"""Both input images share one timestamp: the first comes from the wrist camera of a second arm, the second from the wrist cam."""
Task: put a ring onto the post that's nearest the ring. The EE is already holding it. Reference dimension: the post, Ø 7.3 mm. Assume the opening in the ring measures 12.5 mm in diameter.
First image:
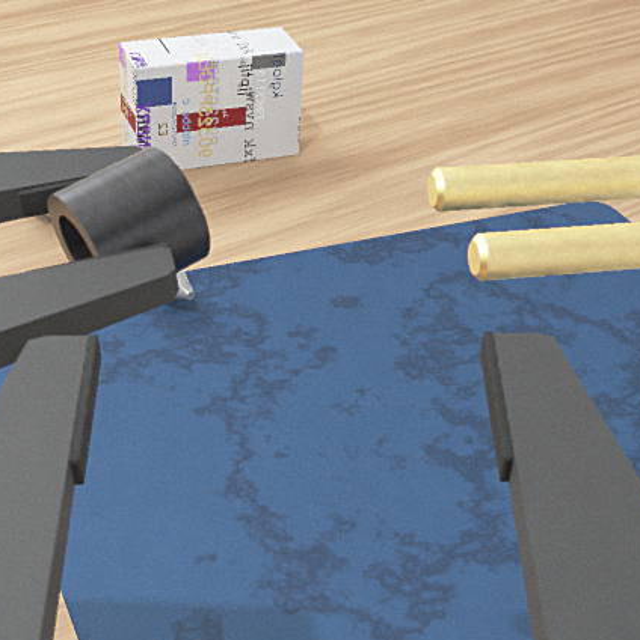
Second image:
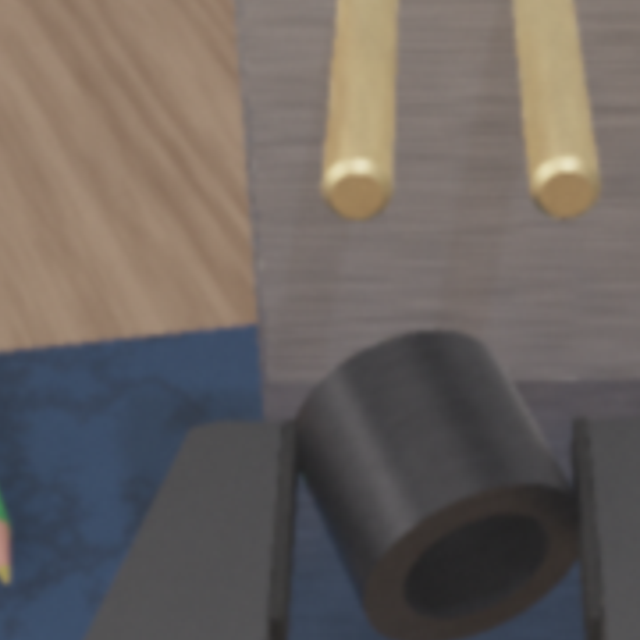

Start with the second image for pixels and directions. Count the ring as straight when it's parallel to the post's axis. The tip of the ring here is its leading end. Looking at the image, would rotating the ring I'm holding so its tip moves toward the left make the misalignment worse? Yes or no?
Yes

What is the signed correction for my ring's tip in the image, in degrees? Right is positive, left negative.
22°

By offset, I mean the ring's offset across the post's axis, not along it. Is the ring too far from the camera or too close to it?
Too close to the camera, by 3.6 mm.

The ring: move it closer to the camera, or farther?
Farther

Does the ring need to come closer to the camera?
No.

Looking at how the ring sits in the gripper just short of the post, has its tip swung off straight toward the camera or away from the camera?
Its tip has swung 13° toward the camera.

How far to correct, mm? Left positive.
4.4 mm
